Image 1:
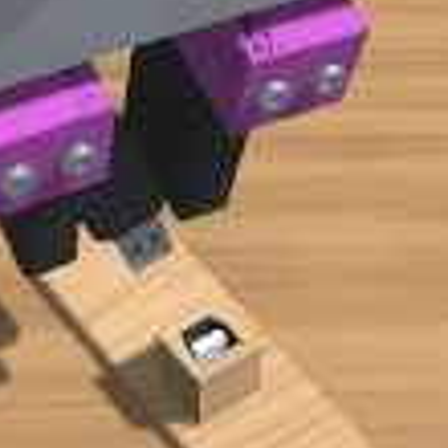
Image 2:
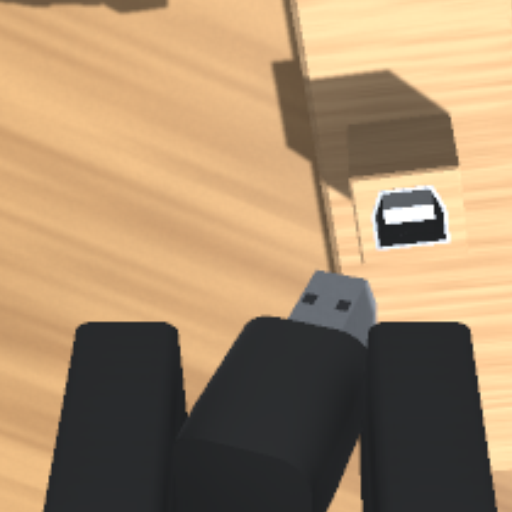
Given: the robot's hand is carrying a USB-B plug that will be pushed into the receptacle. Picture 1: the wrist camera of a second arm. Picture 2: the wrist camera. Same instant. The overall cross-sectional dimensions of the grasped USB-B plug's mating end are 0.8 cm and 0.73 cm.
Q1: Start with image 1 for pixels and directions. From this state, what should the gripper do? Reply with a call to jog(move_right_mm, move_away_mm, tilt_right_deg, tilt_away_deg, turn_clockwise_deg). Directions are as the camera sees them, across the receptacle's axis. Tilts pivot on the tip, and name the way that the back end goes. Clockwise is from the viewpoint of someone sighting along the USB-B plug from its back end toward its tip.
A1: jog(10.0, -0.7, 16, 4, -9)
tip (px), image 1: (146, 248)
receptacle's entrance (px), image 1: (208, 338)
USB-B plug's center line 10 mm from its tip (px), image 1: (126, 213)
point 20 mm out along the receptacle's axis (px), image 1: (207, 267)
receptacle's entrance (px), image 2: (409, 217)
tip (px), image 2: (341, 302)
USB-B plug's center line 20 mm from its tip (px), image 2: (279, 420)
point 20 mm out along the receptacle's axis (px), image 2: (419, 313)
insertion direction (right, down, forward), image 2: [0.04, -0.46, 0.89]
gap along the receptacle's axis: 24.7 mm
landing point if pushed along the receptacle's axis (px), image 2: (341, 183)
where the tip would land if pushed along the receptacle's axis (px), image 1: (152, 337)
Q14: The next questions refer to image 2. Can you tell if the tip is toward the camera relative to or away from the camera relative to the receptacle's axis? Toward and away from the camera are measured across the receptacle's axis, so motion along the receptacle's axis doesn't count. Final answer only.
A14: toward
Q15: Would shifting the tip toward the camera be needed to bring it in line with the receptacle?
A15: no
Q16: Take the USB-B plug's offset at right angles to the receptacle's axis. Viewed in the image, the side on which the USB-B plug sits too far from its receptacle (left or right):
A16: Left
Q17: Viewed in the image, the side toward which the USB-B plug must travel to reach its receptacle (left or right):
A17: Right
